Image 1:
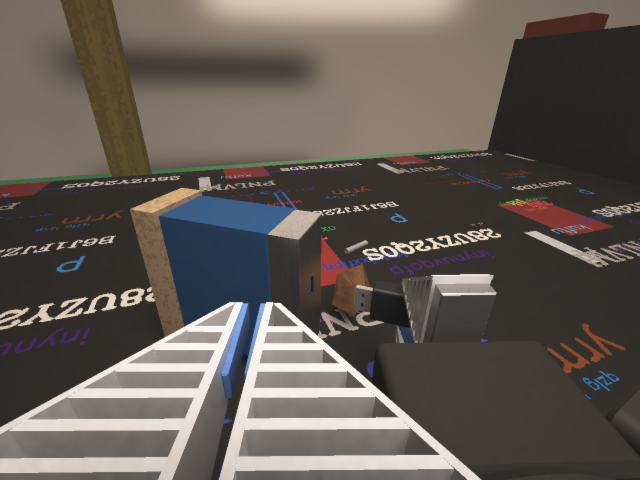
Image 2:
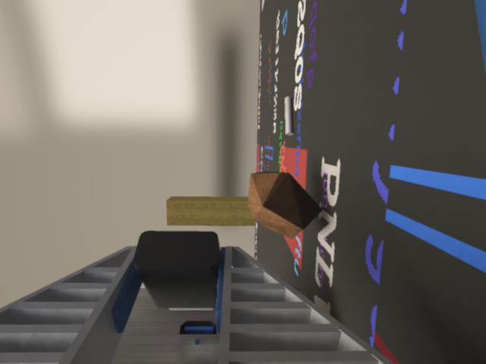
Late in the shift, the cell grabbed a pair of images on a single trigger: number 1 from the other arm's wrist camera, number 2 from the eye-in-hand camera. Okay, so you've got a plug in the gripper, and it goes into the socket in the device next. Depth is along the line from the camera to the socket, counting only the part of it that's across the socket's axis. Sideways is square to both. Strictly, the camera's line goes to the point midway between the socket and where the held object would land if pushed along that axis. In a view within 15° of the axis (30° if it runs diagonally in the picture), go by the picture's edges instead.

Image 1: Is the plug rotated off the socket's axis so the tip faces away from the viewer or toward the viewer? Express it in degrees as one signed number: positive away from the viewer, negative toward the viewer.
0
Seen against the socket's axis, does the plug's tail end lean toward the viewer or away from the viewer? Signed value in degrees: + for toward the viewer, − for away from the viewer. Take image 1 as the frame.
0
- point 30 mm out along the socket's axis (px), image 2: (190, 297)
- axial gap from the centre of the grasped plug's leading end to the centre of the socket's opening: 24.7 mm
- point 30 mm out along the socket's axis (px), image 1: (365, 298)
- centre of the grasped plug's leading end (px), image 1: (355, 295)
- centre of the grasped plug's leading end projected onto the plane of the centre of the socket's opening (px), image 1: (311, 286)
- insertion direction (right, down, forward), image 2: [-0.03, 0.67, 0.74]
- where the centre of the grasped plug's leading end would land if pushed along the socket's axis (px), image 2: (198, 327)
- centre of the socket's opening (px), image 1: (311, 287)
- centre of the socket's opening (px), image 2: (198, 327)
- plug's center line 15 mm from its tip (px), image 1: (383, 302)
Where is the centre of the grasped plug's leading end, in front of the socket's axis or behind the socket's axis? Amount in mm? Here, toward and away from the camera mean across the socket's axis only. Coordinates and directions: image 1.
0.1 mm behind
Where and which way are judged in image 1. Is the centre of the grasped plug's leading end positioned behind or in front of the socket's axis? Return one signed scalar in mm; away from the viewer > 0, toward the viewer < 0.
+0.1
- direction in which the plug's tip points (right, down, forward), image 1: [-0.95, -0.16, 0.28]
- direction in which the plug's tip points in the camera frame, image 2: [-0.03, 0.67, 0.74]
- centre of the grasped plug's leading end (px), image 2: (192, 303)
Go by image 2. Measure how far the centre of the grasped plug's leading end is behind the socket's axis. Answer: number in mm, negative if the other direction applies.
+0.1
